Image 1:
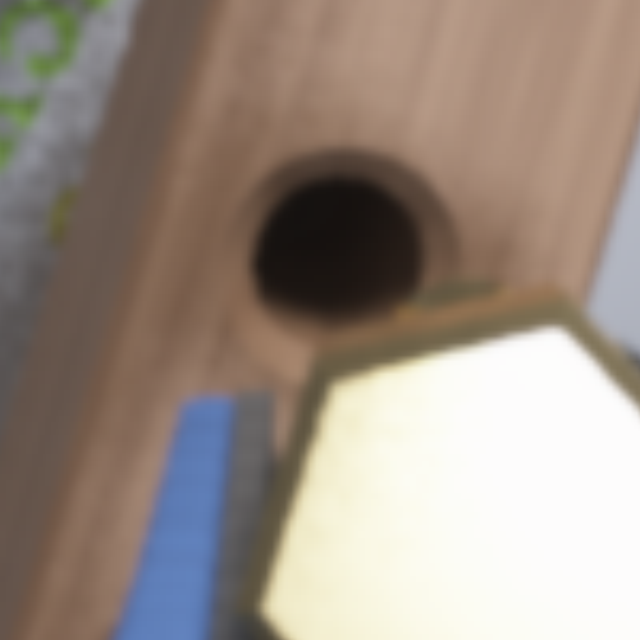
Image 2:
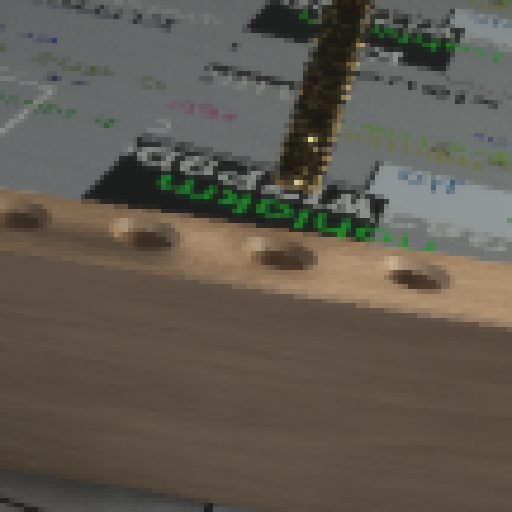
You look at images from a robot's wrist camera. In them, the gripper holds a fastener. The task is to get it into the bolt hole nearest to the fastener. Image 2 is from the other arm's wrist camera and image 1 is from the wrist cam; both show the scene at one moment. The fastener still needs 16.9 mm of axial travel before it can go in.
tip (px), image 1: (468,365)
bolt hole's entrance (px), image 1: (342,267)
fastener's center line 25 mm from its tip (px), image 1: (474,417)
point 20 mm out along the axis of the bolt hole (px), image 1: (387,333)
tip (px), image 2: (296,184)
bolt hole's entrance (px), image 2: (279,253)
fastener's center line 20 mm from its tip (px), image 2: (327,78)
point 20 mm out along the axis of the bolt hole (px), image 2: (303,159)
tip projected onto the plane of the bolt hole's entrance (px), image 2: (275,264)
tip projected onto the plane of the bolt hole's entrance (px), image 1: (423,307)
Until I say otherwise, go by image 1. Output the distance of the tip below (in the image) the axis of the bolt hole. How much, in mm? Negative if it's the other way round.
+3
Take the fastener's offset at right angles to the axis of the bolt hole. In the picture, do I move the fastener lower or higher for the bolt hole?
Move it higher in the picture.
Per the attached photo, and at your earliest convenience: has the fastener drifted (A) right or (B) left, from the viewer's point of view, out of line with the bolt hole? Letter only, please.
A
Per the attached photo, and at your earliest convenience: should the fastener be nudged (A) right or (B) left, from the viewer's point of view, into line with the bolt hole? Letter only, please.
B
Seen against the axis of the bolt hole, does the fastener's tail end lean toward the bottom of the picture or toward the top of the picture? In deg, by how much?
7 deg up
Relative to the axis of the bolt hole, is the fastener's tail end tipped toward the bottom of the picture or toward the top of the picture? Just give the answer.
up
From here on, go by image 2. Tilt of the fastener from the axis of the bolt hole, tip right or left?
left
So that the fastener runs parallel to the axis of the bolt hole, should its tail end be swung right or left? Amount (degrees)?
2 deg left
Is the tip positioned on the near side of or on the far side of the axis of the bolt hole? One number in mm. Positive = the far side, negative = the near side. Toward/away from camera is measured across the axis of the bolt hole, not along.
-6
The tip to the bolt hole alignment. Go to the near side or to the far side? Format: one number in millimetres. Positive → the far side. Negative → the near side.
+6
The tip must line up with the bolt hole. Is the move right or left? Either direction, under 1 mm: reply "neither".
neither
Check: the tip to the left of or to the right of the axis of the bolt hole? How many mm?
0 mm
